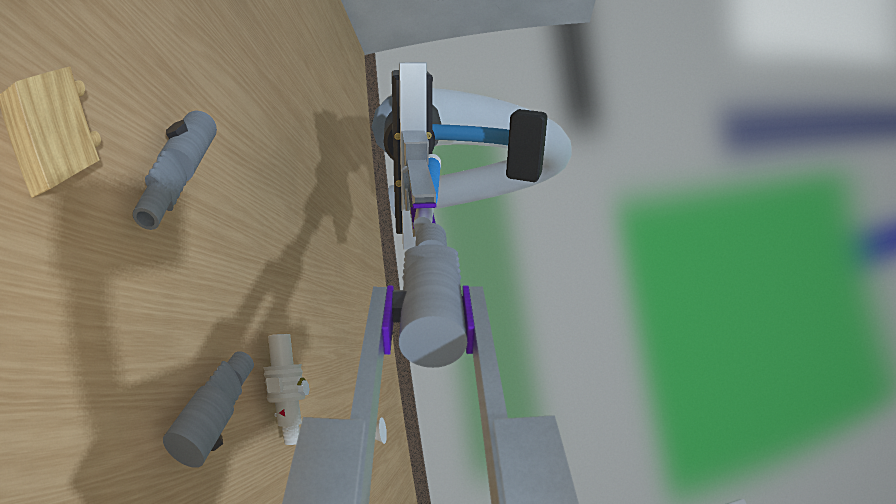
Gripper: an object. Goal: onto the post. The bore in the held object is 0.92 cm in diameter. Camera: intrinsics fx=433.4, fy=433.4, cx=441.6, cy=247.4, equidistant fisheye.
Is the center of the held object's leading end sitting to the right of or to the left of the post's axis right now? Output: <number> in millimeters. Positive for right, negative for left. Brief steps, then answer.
Leading end at (431, 236), post at (422, 225)
Gap along the axis ≈ 6.6 mm
Pushed straight on, it lands at (431, 229)
Its miss has a component of 9.6 px right
Scale that way ≈ 2.16 px/mm
Offset = 9.6 / 2.16 = 4.4 mm
Answer: +4.4
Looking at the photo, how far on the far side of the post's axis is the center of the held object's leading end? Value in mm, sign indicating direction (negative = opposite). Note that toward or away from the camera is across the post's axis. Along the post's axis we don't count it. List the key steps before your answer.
Leading end at (431, 236), post at (422, 225)
Gap along the axis ≈ 6.6 mm
Pushed straight on, it lands at (431, 229)
Its miss has a component of 3.5 px to the far side
Scale that way ≈ 1.95 px/mm
Offset = 3.5 / 1.95 = 1.8 mm
Answer: +1.8
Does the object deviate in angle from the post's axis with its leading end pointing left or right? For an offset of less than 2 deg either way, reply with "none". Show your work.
Leading end at (431, 236)
50 mm back along its center line: (432, 300)
If it were straight, that would be at (424, 300)
The difference has a component of 7.5 px right
At about 2.86 px/mm, that's 7.5 / 2.86 = 2.6 mm
Its rear end leans asin(2.6 / 50) = 3° that way, so its leading end points left
Answer: Left
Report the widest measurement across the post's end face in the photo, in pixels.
18
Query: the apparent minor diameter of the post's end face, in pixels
17
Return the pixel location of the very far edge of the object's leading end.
(429, 249)
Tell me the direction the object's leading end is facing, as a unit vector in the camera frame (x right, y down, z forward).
[-0.03, -0.47, 0.88]
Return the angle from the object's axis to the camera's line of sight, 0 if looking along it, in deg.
27
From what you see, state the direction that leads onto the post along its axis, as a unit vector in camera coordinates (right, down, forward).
[0.02, -0.47, 0.88]
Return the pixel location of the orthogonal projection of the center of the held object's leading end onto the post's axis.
(421, 231)
